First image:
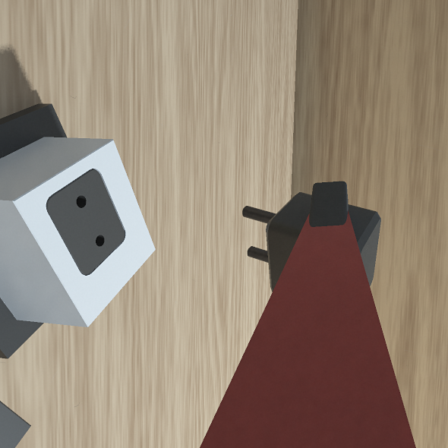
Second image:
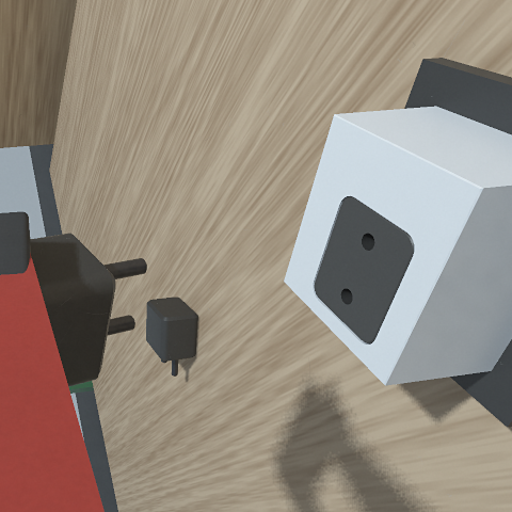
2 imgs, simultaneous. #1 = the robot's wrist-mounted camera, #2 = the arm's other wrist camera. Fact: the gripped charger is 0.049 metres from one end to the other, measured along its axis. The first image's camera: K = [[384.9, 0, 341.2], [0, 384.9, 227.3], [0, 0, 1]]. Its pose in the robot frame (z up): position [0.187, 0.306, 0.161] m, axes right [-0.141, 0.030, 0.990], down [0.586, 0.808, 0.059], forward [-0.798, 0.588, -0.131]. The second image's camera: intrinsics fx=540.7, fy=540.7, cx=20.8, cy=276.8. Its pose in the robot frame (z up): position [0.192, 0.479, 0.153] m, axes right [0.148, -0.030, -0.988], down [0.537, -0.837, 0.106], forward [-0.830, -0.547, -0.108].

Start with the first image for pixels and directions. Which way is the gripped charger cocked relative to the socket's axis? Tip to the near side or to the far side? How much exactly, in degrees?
Far side, 8°
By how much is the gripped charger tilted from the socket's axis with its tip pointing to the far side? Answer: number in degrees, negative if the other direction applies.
8
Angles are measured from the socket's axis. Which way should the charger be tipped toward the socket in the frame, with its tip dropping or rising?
dropping
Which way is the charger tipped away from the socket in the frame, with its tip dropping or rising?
rising
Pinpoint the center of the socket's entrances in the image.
(91, 221)
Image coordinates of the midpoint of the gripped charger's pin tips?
(247, 231)
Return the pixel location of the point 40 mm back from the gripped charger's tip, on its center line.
(344, 261)
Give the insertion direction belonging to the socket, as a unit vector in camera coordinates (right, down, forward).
[-0.99, -0.06, 0.13]
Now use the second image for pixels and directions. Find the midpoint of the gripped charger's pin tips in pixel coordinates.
(137, 294)
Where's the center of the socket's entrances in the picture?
(357, 270)
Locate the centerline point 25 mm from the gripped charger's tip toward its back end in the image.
(56, 312)
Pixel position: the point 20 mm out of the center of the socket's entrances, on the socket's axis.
(292, 277)
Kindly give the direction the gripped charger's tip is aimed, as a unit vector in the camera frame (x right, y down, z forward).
[0.92, -0.17, 0.34]
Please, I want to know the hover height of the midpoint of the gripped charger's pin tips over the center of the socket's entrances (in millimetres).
65.8 mm
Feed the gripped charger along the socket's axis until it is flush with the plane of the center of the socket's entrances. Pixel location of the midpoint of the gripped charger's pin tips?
(356, 269)
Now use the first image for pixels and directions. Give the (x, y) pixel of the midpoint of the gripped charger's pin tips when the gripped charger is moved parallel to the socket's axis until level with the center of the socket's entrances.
(91, 221)
